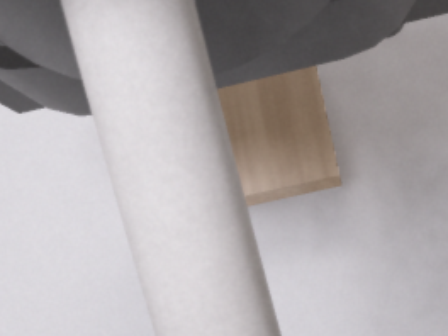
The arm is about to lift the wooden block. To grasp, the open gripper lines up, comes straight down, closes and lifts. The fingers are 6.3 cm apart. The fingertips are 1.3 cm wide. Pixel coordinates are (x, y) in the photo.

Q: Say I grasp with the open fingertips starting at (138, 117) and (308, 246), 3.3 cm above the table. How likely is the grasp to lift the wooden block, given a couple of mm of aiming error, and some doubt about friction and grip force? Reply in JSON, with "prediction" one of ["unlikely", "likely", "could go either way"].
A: {"prediction": "unlikely"}
